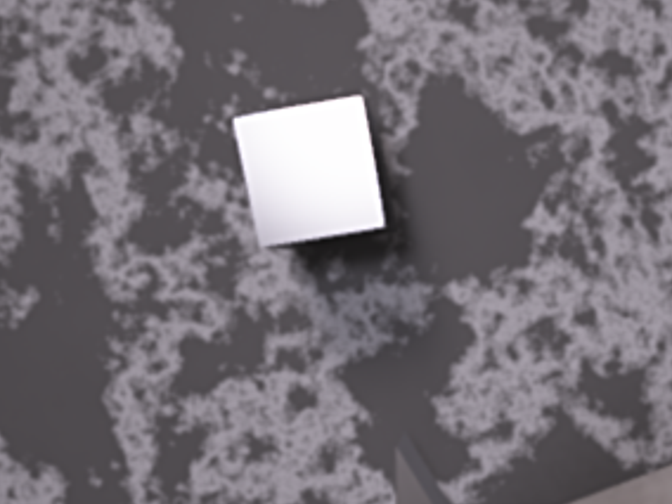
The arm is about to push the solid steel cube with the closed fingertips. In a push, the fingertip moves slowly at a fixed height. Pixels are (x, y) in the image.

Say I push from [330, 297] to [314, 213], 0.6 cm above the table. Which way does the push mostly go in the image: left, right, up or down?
up

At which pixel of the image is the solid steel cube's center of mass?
[322, 179]

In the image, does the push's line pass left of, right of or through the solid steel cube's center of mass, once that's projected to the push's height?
Left of it

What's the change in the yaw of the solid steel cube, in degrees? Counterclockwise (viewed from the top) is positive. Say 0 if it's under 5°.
-9
